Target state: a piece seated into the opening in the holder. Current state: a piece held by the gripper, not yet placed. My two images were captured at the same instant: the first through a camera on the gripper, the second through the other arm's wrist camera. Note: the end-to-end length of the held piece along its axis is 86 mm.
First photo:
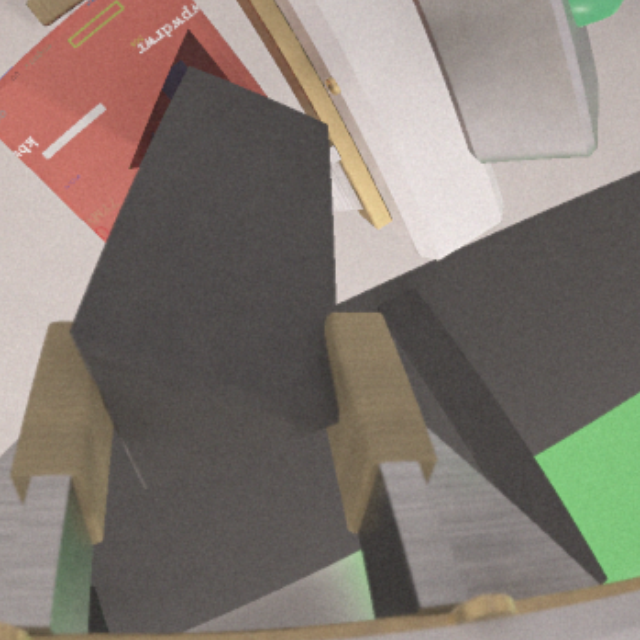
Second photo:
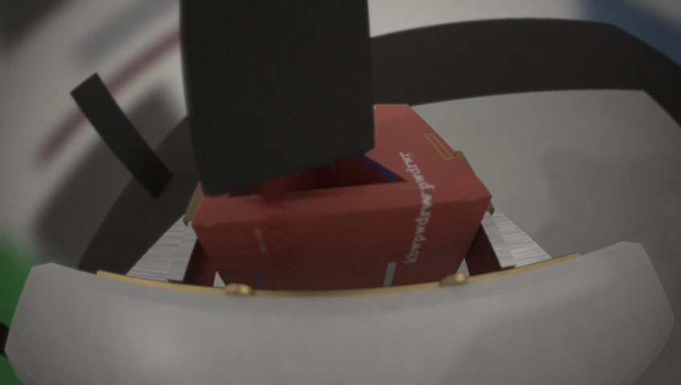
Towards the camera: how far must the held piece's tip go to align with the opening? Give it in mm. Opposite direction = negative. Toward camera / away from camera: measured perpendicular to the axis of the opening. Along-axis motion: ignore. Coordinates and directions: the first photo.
4.7
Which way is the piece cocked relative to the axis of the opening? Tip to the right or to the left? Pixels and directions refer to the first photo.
Right
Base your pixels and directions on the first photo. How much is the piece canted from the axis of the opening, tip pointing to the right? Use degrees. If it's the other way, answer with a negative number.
14.3
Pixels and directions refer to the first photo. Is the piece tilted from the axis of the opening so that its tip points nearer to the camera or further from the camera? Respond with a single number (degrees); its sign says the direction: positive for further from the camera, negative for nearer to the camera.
-5.3
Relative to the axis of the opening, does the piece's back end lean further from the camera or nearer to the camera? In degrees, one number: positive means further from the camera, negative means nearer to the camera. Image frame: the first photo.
5.3
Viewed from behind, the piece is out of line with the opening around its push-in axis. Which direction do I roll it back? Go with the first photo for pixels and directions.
Clockwise
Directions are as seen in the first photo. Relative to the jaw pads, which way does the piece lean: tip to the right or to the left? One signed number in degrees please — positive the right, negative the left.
8.9
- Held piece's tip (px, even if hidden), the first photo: (243, 126)
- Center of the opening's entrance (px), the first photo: (199, 115)
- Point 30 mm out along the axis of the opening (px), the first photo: (208, 154)
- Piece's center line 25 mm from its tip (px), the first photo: (232, 178)
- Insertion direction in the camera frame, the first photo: [-0.13, -0.69, 0.71]
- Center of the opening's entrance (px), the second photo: (315, 161)
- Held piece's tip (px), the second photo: (279, 163)
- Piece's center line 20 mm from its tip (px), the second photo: (268, 61)
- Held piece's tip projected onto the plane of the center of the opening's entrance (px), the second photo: (282, 181)
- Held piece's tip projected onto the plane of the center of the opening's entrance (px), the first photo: (241, 121)
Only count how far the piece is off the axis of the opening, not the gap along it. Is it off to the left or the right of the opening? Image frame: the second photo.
left
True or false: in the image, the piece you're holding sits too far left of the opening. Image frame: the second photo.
True
